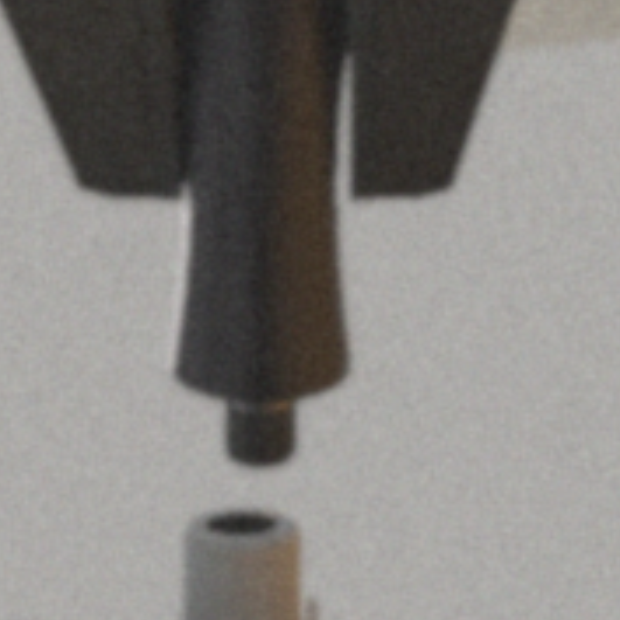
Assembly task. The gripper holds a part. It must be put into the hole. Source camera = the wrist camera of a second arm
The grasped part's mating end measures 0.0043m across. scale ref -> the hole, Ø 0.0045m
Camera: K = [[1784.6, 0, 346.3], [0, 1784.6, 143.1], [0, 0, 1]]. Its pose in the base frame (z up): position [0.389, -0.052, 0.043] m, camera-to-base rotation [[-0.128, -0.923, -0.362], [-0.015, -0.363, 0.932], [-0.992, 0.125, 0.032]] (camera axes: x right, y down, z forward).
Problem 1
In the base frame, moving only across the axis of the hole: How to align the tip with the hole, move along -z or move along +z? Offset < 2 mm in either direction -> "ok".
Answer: ok

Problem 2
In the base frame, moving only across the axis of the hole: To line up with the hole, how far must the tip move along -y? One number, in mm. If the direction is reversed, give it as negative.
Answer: -3.4

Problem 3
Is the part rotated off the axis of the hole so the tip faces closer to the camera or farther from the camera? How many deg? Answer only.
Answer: farther, 12.0°

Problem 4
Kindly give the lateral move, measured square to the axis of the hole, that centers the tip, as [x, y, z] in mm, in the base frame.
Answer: [-0.8, 3.4, 1.4]

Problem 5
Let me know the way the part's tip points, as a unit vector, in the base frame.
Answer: [-0.99, -0.06, 0.15]

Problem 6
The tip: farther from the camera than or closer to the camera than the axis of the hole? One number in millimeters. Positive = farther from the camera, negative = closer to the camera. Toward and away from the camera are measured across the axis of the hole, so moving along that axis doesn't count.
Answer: -3.6

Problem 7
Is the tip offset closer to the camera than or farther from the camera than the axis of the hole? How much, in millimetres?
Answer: closer, 3.6 mm

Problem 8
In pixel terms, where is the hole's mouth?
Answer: (241, 524)

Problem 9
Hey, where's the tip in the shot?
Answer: (260, 452)

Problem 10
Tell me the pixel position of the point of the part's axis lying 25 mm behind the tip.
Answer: (262, 42)

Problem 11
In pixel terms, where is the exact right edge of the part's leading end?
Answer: (296, 452)

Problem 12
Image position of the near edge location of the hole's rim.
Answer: (240, 535)

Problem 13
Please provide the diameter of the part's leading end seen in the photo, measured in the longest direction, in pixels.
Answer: 73 px

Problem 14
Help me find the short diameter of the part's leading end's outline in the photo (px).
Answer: 34 px

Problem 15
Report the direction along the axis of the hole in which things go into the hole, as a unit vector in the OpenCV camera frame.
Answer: [0.00, 0.99, 0.10]

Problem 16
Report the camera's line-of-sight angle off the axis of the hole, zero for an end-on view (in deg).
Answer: 72.1°

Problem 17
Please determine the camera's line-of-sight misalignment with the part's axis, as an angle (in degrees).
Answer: 62.3°

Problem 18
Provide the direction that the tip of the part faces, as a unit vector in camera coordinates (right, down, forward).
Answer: [-0.02, 0.95, 0.31]

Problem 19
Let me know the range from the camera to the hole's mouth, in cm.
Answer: 11.2 cm

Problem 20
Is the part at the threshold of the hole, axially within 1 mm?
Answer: no

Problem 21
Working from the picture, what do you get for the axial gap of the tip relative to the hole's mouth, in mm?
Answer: 5.5 mm

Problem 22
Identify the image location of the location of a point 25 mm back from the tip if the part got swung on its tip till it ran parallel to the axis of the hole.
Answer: (258, 28)

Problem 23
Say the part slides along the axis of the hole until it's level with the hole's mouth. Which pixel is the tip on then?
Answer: (260, 542)
